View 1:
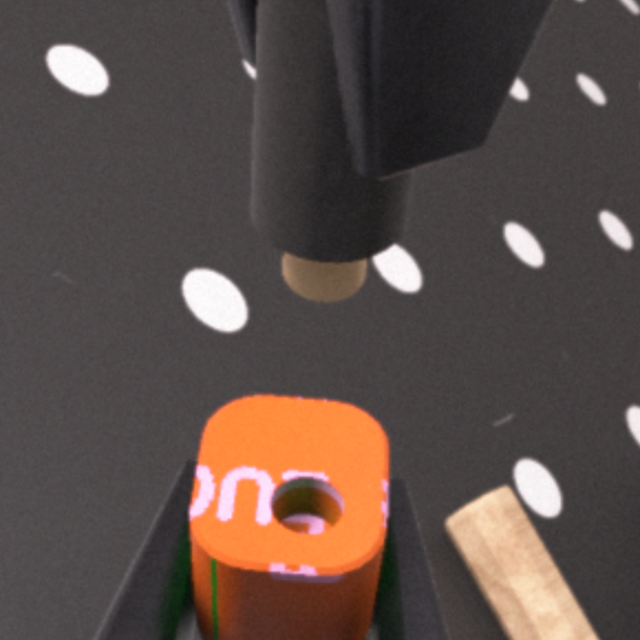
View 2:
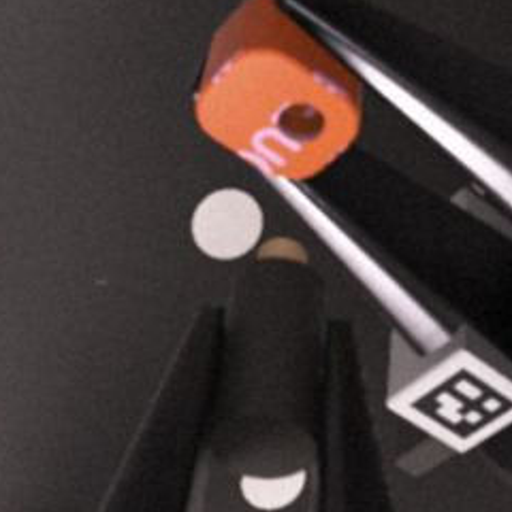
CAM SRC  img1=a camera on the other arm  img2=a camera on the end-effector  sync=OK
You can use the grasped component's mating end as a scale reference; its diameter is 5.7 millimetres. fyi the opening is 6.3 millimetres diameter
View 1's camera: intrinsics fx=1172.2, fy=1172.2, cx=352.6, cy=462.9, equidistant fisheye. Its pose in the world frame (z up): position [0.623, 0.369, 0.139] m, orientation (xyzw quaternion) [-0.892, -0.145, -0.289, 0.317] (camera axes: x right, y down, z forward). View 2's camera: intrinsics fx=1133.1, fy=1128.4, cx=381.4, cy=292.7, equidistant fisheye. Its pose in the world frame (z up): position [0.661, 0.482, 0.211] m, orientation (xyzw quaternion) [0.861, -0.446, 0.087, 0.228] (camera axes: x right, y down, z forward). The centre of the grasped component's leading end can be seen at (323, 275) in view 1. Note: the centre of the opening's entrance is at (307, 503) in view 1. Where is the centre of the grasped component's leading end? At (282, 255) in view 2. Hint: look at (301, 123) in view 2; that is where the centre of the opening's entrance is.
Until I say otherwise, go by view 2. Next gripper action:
It's lined up and straight, so guide it straight in.

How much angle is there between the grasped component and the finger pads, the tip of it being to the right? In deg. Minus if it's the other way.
-0.6
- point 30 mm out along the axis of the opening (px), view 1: (329, 227)
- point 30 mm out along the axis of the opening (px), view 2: (281, 283)
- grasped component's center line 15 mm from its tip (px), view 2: (271, 353)
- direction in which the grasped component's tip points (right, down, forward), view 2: [0.01, -0.71, 0.71]
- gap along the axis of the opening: 25.5 mm
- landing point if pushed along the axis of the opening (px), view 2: (299, 123)
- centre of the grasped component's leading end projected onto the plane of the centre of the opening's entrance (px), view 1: (306, 502)

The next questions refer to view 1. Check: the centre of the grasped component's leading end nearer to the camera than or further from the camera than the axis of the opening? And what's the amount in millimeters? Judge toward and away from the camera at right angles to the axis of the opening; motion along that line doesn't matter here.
0.2 mm further
